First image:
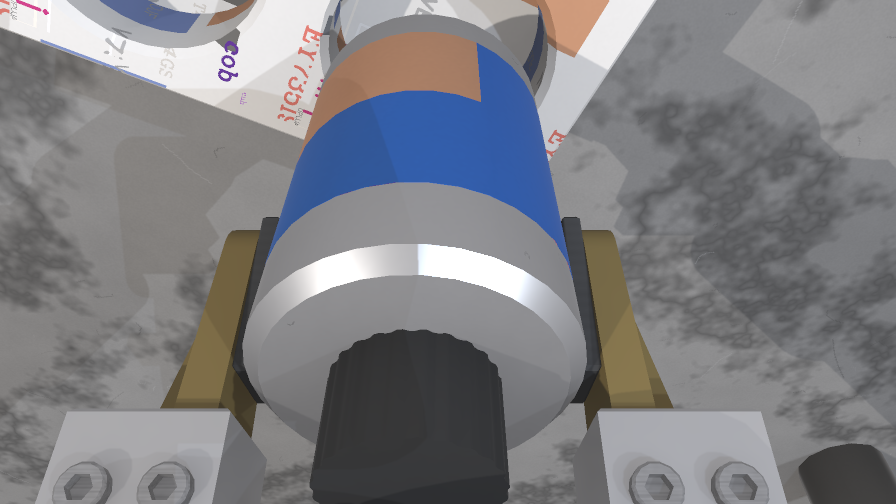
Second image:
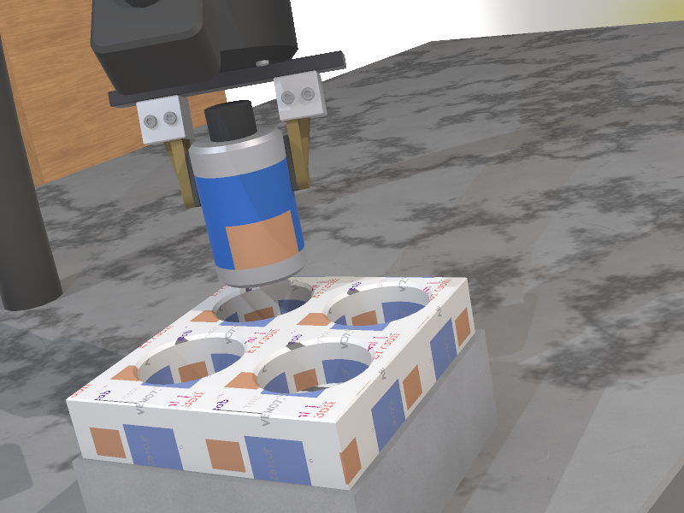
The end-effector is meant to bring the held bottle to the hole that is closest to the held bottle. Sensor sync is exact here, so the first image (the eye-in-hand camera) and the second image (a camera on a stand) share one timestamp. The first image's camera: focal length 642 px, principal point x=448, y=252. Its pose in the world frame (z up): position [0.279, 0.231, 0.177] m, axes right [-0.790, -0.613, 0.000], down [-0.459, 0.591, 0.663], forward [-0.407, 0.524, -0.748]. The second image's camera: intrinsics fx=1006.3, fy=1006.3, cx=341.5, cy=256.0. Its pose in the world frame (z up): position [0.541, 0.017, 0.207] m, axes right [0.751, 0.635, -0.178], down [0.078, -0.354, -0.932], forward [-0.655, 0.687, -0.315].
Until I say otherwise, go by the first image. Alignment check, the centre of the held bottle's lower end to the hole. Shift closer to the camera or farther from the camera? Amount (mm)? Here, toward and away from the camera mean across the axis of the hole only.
Closer, 5.4 mm

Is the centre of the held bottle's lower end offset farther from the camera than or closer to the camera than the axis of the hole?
Farther

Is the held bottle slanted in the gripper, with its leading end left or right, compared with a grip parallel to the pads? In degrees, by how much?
0°
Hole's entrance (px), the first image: x=438, y=61
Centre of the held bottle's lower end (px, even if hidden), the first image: x=427, y=115
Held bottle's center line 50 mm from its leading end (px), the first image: x=417, y=332
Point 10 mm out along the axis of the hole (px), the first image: x=437, y=87
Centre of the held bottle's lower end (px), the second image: x=263, y=272
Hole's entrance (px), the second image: x=263, y=300
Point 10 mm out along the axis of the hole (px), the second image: x=258, y=277
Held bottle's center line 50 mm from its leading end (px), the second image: x=238, y=154
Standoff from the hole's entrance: 10.1 mm
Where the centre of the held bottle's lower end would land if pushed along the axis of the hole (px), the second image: x=268, y=295
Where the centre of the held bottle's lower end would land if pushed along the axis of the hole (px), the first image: x=429, y=88
